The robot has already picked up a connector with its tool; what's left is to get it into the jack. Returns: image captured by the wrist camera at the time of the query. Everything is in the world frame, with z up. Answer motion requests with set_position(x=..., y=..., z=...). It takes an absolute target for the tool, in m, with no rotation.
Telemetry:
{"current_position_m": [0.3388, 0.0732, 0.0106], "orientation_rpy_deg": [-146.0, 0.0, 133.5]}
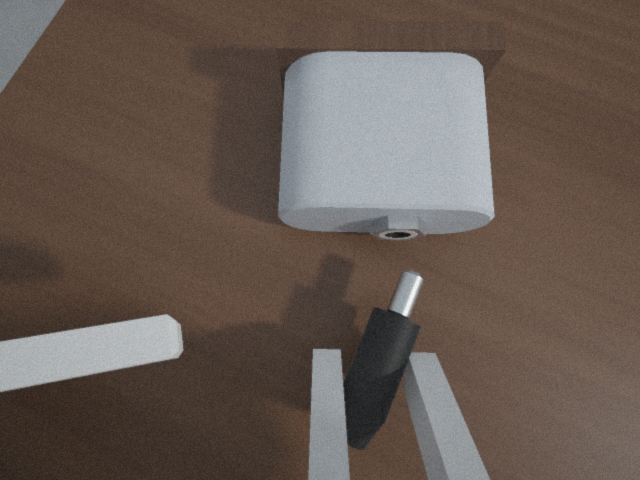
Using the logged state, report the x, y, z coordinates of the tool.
[0.3388, 0.0732, 0.0106]

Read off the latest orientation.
[-146.0, 0.0, 133.5]
